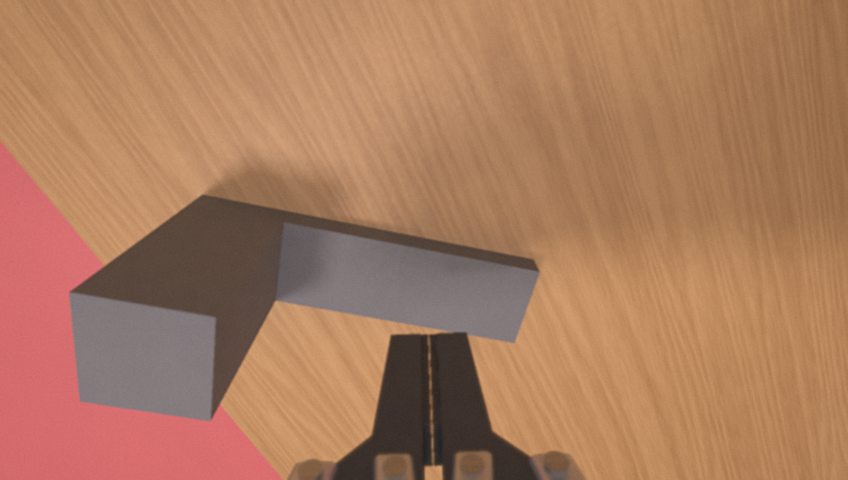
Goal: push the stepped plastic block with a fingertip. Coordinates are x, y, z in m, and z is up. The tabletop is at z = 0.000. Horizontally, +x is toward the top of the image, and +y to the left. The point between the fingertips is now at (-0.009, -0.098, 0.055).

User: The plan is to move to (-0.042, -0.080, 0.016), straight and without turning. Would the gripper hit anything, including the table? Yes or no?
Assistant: No

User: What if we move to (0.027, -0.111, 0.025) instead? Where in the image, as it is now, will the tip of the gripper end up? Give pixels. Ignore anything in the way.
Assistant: (468, 194)

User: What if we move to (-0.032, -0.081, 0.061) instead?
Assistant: (368, 432)

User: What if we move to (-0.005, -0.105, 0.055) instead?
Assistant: (456, 339)

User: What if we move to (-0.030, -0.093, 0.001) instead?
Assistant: (414, 311)

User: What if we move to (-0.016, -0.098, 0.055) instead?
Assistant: (429, 374)

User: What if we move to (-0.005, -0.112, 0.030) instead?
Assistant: (471, 292)

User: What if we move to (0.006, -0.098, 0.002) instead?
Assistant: (426, 229)
